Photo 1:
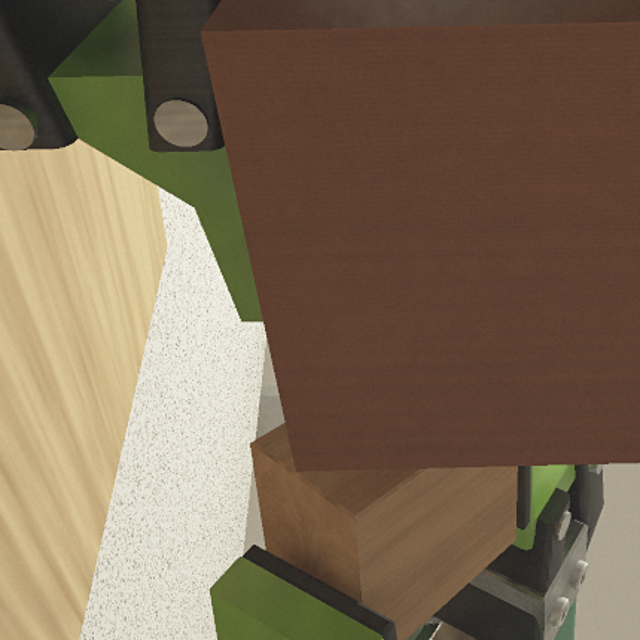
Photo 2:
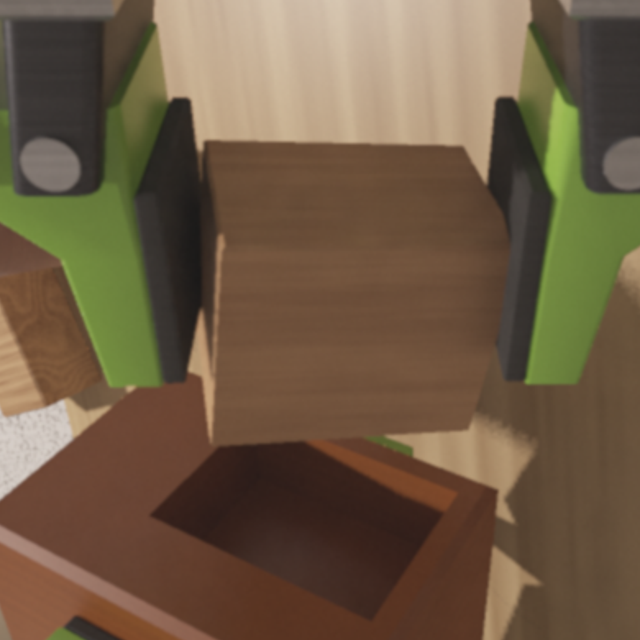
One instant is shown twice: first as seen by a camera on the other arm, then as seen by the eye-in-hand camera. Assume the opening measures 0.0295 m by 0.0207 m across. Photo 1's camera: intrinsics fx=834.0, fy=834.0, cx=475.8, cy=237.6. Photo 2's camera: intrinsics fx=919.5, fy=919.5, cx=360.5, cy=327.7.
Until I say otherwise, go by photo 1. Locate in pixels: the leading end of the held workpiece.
[389, 419]

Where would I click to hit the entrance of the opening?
[445, 346]

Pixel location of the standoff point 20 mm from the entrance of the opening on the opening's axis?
[451, 461]

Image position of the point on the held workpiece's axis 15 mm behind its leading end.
[394, 509]

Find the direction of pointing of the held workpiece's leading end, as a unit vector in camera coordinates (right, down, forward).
[0.00, -0.90, -0.44]

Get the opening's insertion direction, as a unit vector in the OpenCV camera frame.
[-0.02, -0.82, -0.58]

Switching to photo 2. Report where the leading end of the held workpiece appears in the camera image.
[327, 378]

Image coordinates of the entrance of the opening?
[304, 504]

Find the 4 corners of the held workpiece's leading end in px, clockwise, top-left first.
[196, 327], [423, 321], [468, 433], [210, 448]

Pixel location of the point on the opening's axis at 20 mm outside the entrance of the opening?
[295, 368]

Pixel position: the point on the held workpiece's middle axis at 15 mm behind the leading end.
[344, 273]

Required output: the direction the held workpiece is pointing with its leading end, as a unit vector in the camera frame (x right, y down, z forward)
[-0.14, 0.77, 0.63]

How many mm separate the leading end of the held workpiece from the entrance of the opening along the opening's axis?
13.0 mm

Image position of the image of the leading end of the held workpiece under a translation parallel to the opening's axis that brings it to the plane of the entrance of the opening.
[331, 461]

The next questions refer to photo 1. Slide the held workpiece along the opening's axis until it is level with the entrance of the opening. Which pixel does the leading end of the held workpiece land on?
[380, 342]

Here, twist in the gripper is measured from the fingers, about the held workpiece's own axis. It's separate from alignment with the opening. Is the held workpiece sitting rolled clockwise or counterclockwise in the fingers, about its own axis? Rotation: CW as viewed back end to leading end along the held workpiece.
counterclockwise

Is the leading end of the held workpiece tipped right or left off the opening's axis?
right

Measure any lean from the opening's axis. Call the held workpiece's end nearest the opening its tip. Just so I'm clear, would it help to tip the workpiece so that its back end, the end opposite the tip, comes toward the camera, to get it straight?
No

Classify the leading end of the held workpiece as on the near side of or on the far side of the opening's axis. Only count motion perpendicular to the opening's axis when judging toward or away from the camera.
far side

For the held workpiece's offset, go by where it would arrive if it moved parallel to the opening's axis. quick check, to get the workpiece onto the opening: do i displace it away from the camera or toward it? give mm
toward the camera, 1.8 mm

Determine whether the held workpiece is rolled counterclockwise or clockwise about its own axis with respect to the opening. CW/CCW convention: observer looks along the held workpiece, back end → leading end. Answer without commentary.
counterclockwise

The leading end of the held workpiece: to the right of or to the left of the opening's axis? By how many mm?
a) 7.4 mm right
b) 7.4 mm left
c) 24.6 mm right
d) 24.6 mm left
b

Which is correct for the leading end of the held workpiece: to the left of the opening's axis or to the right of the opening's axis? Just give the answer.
left

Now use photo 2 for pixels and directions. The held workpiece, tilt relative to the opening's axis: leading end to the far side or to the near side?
far side

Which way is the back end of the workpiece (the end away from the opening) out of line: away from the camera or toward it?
Toward it
